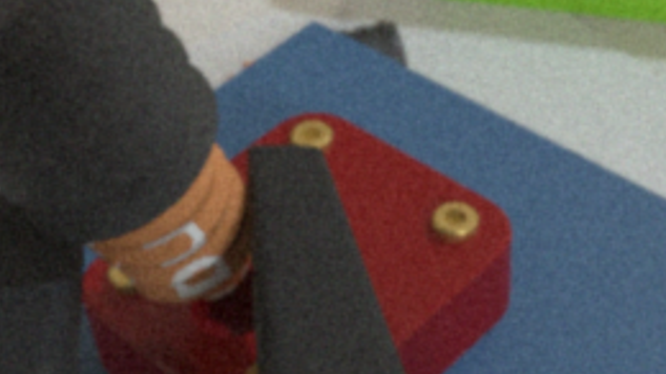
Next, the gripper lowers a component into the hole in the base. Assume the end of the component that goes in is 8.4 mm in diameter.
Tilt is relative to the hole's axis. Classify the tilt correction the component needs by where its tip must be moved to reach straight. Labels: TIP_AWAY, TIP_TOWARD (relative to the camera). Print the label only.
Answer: TIP_TOWARD
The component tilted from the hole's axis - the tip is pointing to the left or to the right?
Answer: Right
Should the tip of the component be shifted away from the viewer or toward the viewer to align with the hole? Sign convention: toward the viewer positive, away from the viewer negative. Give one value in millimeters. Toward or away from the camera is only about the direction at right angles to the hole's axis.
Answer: 0.5
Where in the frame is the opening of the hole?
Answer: [232, 300]
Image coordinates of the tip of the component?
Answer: [212, 262]
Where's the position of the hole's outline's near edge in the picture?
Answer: [239, 334]
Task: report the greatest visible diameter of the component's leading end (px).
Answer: 83
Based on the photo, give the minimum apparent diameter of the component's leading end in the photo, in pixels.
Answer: 66
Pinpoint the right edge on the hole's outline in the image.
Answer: [276, 292]
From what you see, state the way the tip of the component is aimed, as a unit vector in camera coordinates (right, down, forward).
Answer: [0.38, 0.54, 0.75]
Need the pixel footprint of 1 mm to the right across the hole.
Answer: 10.3
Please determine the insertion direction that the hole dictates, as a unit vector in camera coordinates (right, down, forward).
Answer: [0.13, 0.74, 0.66]
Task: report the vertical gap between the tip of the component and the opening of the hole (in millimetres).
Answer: 5.4
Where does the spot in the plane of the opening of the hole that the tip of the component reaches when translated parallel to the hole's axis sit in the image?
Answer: [219, 299]
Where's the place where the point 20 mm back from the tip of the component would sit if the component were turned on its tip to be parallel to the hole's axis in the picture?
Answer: [180, 101]
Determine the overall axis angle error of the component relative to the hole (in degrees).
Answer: 19.4
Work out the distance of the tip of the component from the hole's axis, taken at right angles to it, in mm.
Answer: 1.3
